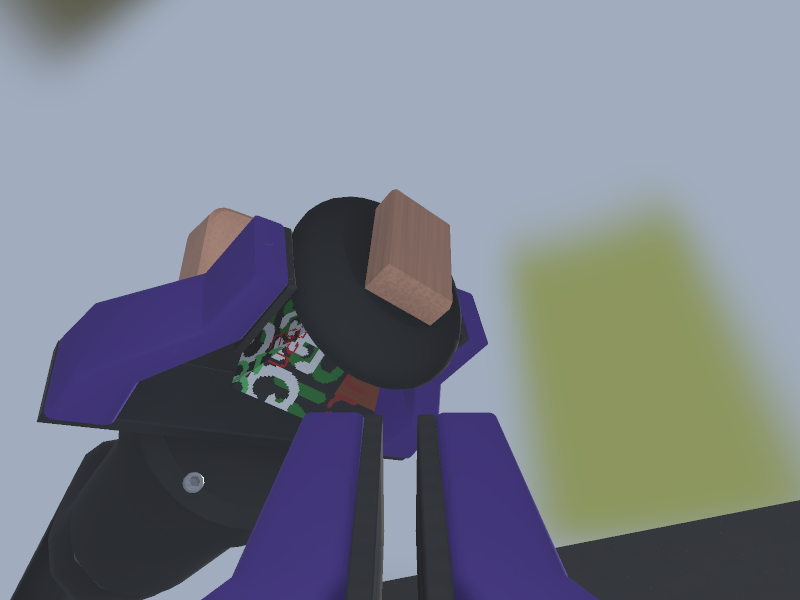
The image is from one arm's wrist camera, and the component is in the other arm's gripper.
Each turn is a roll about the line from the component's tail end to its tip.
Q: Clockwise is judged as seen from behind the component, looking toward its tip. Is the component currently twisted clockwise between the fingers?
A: no
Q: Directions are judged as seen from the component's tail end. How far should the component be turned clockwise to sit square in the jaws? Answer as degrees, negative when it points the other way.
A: 16.2
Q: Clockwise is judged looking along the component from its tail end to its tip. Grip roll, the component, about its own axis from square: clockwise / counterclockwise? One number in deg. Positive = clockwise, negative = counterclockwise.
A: -16.2
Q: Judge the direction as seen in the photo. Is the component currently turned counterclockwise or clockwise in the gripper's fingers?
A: clockwise
